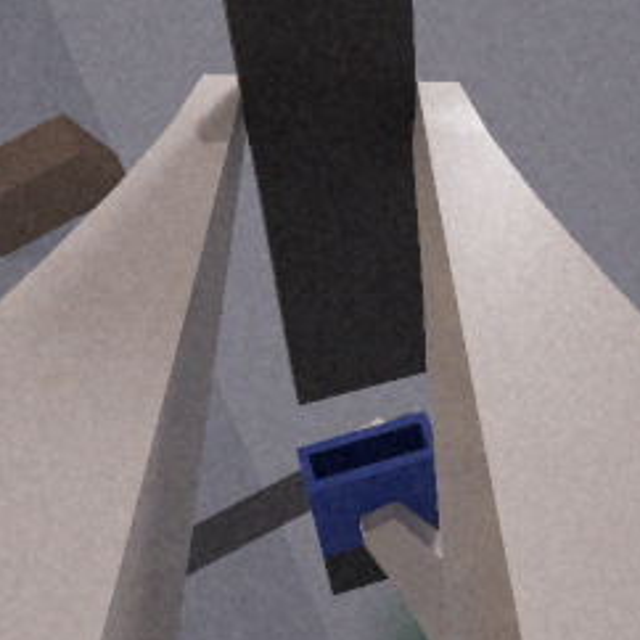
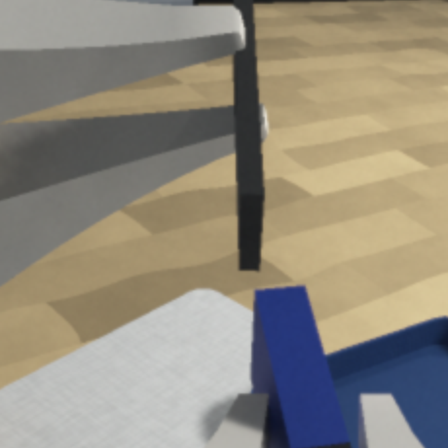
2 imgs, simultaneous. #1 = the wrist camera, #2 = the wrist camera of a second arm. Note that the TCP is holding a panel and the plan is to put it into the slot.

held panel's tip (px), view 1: (359, 378)
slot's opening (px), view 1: (368, 451)
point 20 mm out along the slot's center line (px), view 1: (360, 387)
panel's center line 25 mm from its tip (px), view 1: (345, 249)
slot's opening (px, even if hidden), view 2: (275, 334)
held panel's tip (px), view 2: (250, 236)
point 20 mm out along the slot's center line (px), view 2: (254, 246)
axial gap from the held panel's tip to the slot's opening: 22.6 mm
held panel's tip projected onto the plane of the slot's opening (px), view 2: (274, 334)
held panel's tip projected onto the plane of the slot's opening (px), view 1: (368, 451)
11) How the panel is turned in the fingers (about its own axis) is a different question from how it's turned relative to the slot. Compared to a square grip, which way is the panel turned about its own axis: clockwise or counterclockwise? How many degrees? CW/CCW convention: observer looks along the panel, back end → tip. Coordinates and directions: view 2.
16° counterclockwise
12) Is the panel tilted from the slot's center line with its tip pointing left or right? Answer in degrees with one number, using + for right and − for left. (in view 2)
-8
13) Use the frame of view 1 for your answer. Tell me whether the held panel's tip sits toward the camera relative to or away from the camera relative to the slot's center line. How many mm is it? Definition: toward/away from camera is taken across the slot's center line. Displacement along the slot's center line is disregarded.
0.1 mm toward
